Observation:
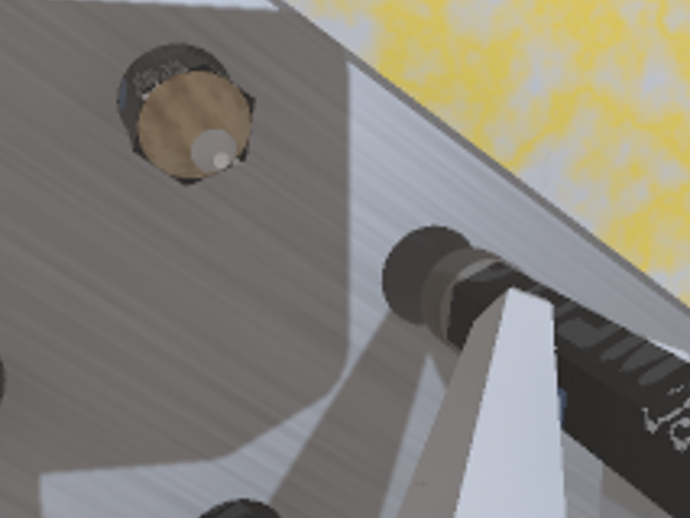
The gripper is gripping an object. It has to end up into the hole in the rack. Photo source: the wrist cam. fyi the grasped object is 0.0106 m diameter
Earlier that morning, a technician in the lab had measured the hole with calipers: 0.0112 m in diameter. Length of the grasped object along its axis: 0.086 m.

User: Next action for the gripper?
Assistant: Swing the object's tail end 2.0° down in the image, pivoting on its leading end. Shift the object 2.5 mm left and 1.2 mm up in the image. Then push it straight in.
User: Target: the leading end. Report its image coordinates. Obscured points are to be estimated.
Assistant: (465, 295)
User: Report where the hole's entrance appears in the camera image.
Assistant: (430, 275)
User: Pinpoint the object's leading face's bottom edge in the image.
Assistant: (465, 334)
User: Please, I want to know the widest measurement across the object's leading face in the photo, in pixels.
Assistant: 82
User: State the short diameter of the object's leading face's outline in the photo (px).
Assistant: 72
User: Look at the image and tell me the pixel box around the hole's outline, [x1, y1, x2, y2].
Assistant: [381, 225, 478, 325]
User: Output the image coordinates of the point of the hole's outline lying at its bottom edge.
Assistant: (430, 325)
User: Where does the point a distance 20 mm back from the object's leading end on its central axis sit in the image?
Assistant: (533, 340)
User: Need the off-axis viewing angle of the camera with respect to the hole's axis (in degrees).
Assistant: 20.8
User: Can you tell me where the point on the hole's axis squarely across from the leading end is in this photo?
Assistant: (443, 286)
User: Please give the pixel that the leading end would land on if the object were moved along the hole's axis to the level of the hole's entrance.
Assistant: (452, 283)
